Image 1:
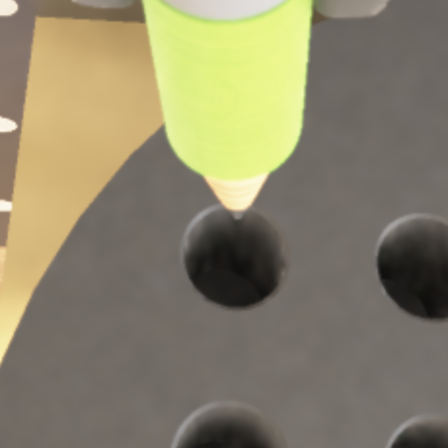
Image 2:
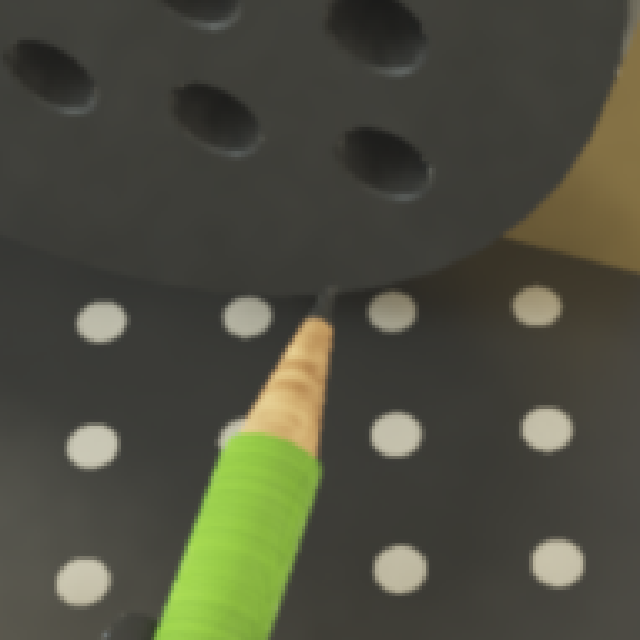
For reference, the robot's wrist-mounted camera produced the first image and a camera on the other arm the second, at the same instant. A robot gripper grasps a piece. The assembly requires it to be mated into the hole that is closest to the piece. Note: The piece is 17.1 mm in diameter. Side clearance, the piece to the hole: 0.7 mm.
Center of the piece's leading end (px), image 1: (237, 213)
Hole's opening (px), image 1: (235, 255)
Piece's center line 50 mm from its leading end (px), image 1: (231, 75)
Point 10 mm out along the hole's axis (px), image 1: (239, 238)
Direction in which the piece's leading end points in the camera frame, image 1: [0.07, 0.51, 0.86]
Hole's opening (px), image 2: (382, 164)
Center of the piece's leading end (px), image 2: (331, 286)
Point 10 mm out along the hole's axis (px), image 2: (365, 203)
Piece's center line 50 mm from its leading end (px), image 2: (252, 519)
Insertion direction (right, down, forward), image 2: [0.32, -0.82, 0.47]
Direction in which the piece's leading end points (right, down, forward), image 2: [0.23, -0.84, 0.49]
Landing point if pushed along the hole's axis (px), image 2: (391, 156)
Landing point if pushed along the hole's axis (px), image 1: (223, 272)
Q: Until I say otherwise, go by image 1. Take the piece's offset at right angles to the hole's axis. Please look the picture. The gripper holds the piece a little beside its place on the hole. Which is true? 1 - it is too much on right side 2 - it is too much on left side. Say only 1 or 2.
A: 2
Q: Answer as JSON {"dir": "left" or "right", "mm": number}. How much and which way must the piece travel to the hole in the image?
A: {"dir": "right", "mm": 1}
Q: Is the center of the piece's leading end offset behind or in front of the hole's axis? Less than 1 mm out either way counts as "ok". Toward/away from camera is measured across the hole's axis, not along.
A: In front
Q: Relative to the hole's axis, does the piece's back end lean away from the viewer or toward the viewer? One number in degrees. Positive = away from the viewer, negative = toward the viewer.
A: -1
